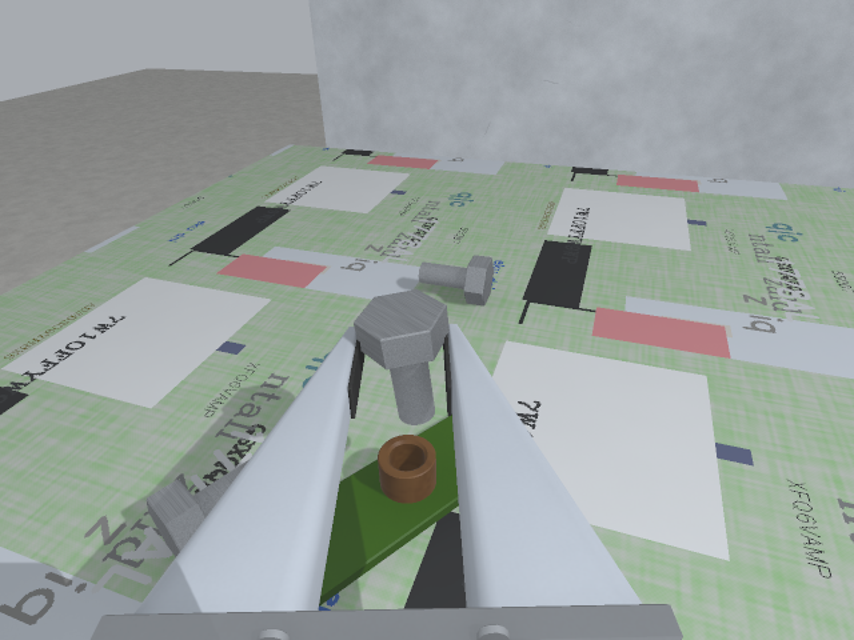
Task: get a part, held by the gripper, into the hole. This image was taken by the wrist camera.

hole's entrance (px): (406, 454)
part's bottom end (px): (416, 411)
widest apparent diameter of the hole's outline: 36 px
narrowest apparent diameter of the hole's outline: 27 px
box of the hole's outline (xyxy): [388, 441, 424, 469]
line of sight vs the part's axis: 47.3°
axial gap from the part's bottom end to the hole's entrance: 21.2 mm
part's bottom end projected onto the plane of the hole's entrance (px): (418, 455)

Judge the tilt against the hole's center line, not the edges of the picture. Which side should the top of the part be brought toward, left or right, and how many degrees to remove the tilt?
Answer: Right, 5.3°

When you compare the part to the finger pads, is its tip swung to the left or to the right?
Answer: right
